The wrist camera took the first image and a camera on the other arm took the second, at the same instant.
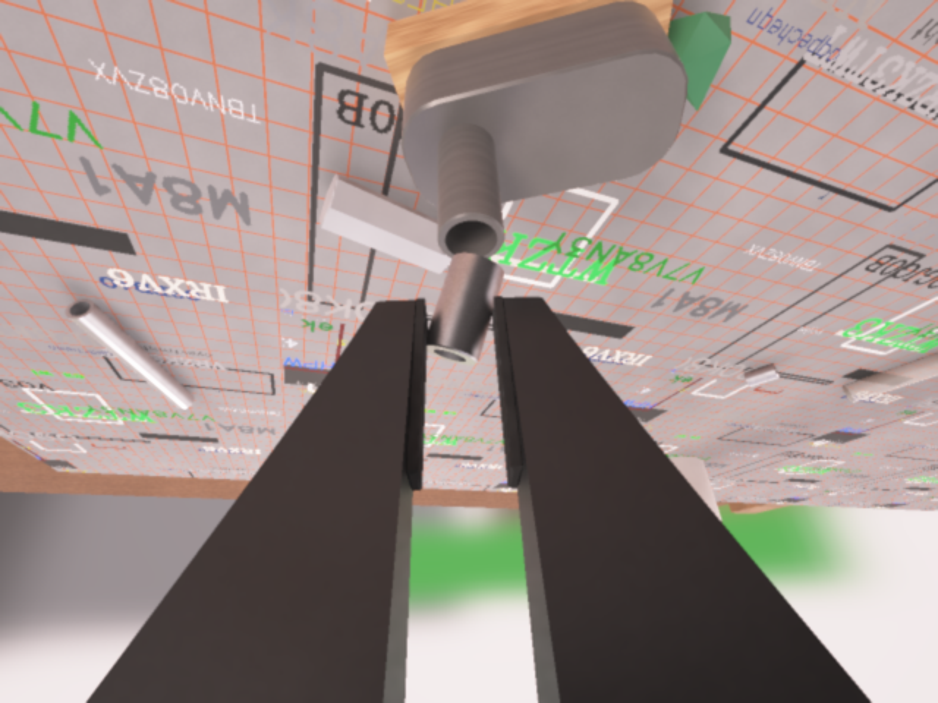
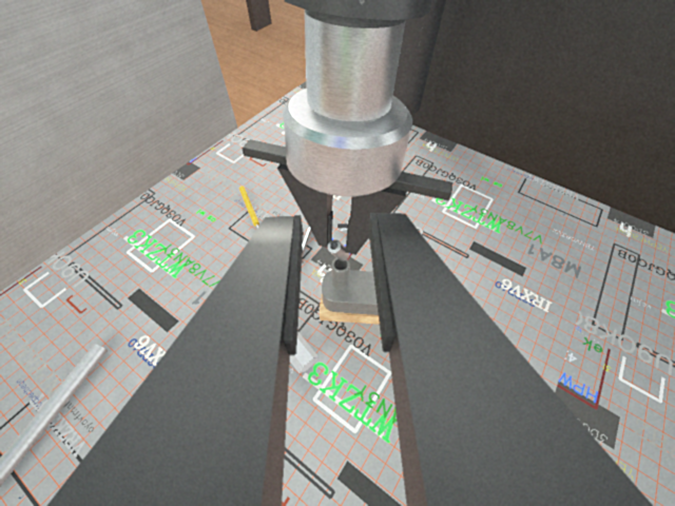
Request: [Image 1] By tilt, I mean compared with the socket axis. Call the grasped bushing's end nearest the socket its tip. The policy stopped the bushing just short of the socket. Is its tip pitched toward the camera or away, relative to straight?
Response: Its tip is pitched toward the camera.

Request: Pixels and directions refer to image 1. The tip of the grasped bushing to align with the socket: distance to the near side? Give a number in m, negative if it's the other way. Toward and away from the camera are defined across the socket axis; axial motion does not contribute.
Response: -0.0030

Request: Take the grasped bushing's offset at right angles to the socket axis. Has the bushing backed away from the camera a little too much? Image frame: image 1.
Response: No

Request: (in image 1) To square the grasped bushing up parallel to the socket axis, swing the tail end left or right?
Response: right

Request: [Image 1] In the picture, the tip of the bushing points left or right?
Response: right
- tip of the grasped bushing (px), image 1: (477, 267)
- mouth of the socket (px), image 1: (471, 240)
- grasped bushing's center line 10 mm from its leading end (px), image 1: (462, 315)
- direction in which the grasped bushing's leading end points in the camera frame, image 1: [0.29, -0.93, 0.23]
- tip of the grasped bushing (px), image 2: (343, 254)
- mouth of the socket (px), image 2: (340, 264)
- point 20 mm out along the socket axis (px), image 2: (341, 250)
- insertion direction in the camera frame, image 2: [-0.02, 0.55, 0.84]
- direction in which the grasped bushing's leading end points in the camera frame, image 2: [0.37, 0.34, 0.86]
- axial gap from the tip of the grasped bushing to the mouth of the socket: 0.0102 m
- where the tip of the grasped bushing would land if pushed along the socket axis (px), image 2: (342, 261)
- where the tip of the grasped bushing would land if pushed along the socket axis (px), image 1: (475, 229)

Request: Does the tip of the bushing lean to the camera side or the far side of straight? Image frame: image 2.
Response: It leans to the far side, by 12.2°.

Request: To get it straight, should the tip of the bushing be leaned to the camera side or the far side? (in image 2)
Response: Lean it 12.2° to the camera side.

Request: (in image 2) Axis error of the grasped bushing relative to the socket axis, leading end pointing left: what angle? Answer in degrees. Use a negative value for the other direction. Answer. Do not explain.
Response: -22.2

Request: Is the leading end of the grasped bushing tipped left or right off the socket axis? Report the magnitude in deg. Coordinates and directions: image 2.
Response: right, 22.2 deg
